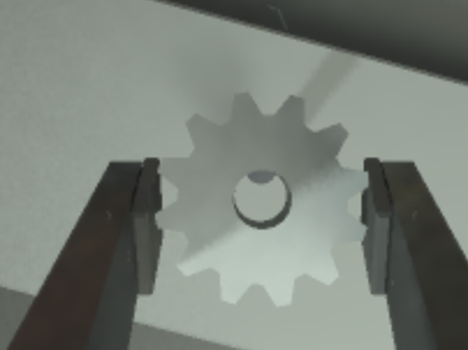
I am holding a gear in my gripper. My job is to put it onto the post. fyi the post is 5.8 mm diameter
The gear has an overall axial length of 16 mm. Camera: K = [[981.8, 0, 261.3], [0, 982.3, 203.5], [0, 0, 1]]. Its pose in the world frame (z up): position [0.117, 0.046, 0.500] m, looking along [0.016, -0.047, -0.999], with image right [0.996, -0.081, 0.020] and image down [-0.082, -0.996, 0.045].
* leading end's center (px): (260, 195)
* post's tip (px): (261, 168)
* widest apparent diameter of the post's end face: 32 px
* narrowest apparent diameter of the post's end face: 32 px
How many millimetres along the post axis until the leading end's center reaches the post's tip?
Can't tell exactly from nearly end-on: about 37 to 56 mm. A side view would help.
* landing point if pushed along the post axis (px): (256, 186)
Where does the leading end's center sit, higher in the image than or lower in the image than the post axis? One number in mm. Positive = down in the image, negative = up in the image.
3.4
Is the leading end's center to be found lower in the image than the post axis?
yes
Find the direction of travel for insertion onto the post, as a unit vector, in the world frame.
[0.00, 0.00, -1.00]
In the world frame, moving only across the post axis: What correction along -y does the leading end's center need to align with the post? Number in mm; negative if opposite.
-3.3
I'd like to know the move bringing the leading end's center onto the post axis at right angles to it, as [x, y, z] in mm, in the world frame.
[1.2, 3.3, 0.0]
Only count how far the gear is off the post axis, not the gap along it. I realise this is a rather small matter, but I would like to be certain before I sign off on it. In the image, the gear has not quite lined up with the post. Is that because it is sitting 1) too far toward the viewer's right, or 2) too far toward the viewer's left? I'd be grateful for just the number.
2
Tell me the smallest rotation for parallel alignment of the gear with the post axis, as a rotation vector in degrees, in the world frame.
[0, 0, 0]
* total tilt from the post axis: 0 degrees
